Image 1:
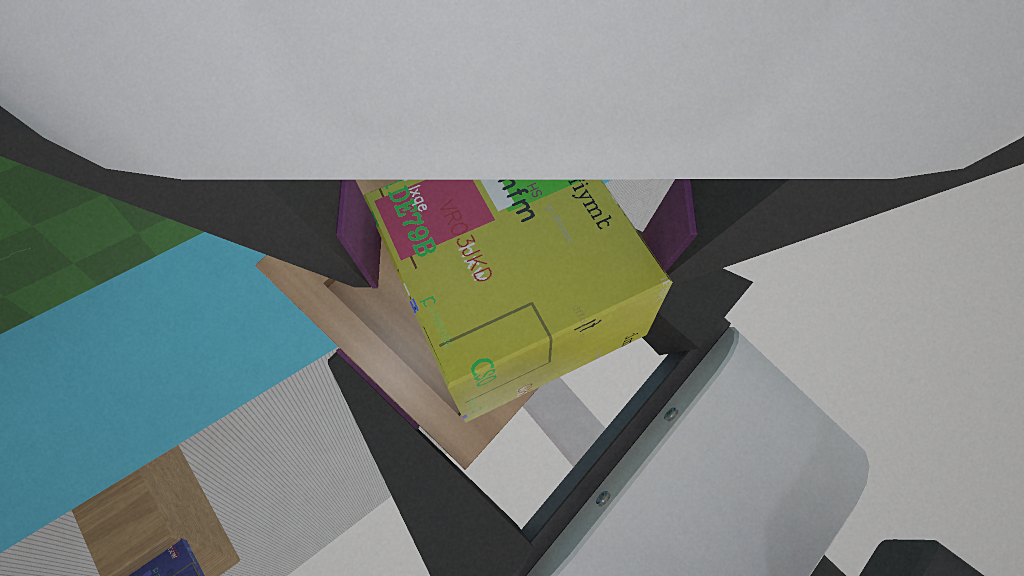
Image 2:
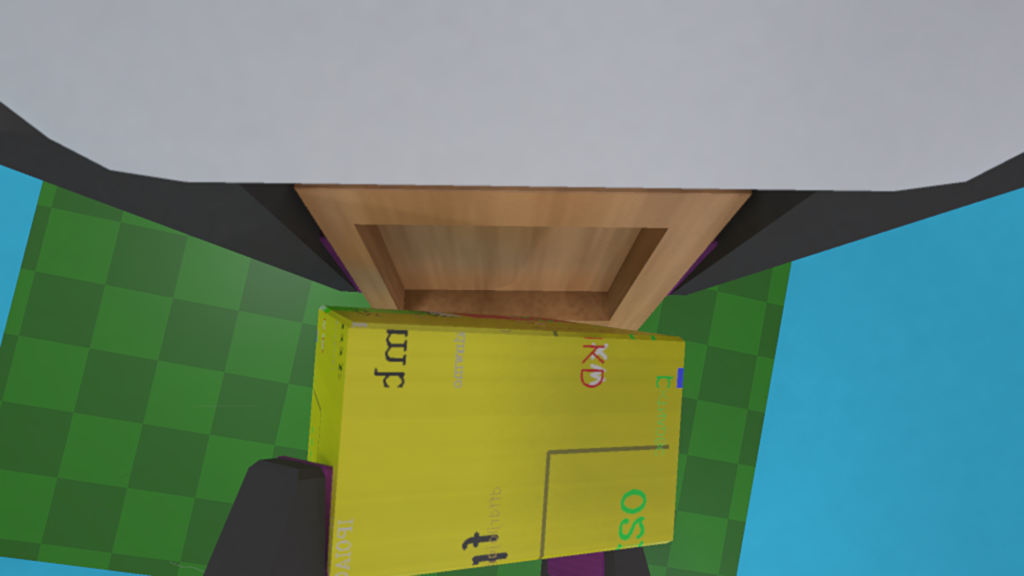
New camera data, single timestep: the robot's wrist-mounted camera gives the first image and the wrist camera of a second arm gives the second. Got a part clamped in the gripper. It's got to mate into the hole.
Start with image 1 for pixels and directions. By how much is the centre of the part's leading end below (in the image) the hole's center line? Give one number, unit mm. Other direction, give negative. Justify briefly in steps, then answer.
Leading end at (514, 296), hole at (457, 283)
Gap along the axis ≈ 14.4 mm
Pushed straight in, it lands at (506, 302)
Its miss has a component of 17.8 px down in the image
Scale that way ≈ 2.93 px/mm
Offset = 17.8 / 2.93 = 6.1 mm
So: 6.1
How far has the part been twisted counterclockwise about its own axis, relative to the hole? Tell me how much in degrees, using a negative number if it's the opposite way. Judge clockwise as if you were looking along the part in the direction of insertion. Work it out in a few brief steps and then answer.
Across its leading end, its midline runs from (429, 334) to (594, 259)
Matched to the hole, that would run from (449, 362) to (572, 236)
So it's rolled about 22° clockwise
So: -22
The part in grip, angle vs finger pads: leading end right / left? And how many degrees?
right, 3°
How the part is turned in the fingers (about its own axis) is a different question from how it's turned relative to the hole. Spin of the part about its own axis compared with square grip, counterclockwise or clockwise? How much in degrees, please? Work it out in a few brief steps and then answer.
Across its leading end, its midline runs from (429, 334) to (594, 259)
Square in the fingers, that would run from (422, 298) to (606, 293)
So it's rolled about 25° counterclockwise
So: counterclockwise, 25°
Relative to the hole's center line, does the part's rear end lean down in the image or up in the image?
up
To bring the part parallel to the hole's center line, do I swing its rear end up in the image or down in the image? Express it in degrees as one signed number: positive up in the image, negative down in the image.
-16
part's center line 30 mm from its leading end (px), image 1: (510, 248)
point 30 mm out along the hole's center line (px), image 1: (466, 265)
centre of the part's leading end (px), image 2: (477, 318)
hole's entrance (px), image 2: (508, 282)
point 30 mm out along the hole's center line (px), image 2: (508, 406)
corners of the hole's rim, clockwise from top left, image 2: (353, 224), (668, 228), (609, 321), (402, 319)
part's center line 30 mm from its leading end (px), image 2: (467, 462)
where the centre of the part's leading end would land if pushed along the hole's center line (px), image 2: (478, 255)
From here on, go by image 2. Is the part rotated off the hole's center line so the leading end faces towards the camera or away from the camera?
towards
